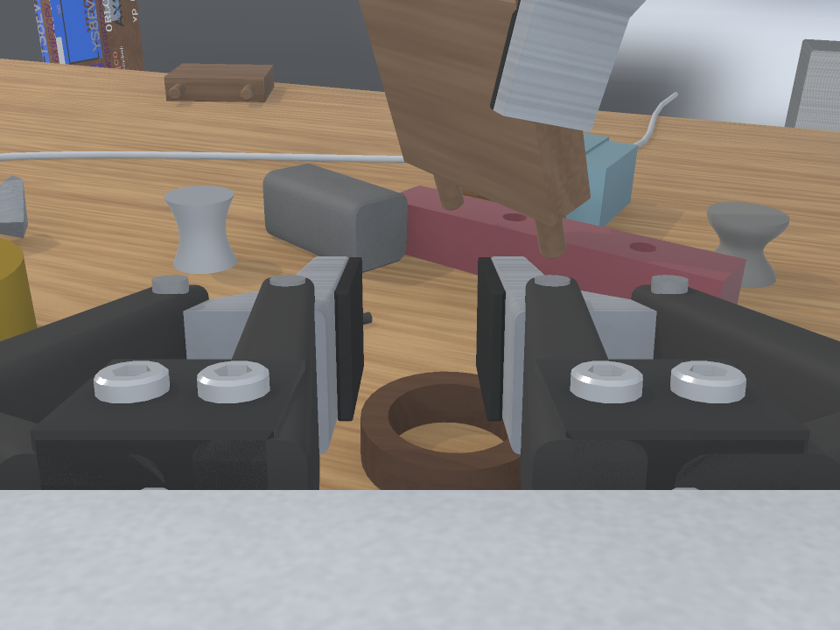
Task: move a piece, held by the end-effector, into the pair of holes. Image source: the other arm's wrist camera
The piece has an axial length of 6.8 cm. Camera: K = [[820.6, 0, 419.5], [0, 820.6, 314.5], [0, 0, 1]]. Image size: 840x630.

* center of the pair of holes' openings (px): (576, 231)
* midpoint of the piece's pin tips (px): (500, 226)
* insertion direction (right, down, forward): [-0.02, 0.91, 0.42]
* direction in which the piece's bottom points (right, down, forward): [0.23, 0.74, 0.63]
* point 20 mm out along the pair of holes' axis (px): (583, 160)
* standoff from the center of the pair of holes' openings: 3.8 mm
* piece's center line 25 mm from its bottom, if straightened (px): (506, 133)
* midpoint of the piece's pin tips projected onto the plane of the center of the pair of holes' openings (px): (499, 240)
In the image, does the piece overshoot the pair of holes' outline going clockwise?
Yes.
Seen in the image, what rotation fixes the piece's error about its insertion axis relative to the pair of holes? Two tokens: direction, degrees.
anticlockwise 17
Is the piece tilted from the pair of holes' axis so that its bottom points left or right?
right
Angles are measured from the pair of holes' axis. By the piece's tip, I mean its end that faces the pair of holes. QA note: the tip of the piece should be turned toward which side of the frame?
Left
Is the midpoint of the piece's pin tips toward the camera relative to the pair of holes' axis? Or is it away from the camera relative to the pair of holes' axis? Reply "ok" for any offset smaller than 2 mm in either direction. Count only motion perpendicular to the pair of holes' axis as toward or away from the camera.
toward
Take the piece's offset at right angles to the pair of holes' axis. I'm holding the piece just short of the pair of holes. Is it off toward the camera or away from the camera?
It's off toward the camera.
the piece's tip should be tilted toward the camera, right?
yes
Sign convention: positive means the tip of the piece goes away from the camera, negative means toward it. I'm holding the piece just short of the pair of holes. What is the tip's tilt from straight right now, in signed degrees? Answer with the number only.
18
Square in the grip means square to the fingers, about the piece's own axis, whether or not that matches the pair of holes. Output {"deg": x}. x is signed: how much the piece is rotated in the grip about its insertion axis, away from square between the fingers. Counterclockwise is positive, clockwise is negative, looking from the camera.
{"deg": 19}
